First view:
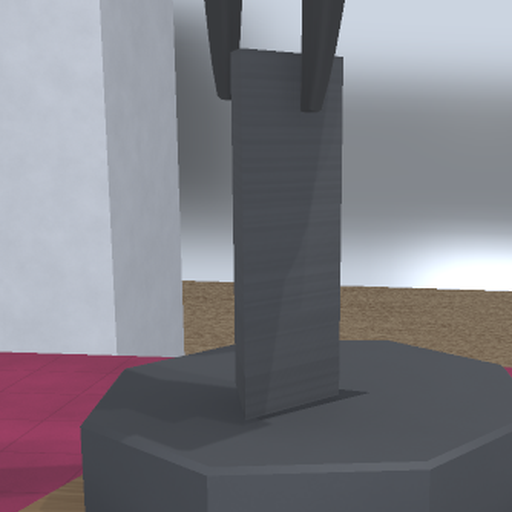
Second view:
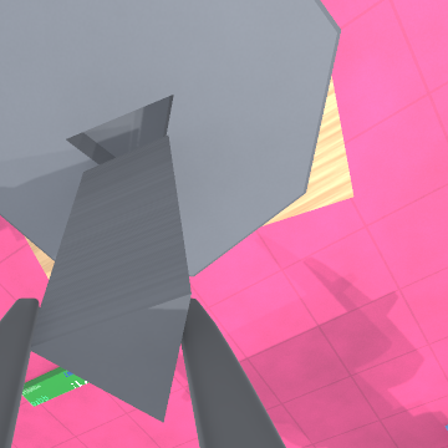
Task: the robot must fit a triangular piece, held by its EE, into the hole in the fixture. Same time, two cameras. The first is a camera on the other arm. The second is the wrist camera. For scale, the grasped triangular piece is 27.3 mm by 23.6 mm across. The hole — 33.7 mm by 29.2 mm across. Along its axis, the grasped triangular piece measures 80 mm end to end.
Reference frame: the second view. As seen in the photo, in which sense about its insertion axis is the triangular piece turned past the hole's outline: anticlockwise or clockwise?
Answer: anticlockwise

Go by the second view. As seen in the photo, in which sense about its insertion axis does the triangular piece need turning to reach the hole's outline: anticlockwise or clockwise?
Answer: clockwise

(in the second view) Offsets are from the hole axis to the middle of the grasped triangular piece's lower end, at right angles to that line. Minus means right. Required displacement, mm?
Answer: 3 mm

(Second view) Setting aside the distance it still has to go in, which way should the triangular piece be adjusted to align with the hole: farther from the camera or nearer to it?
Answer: Nearer

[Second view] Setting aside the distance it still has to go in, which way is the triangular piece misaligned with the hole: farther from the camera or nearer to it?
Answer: Farther
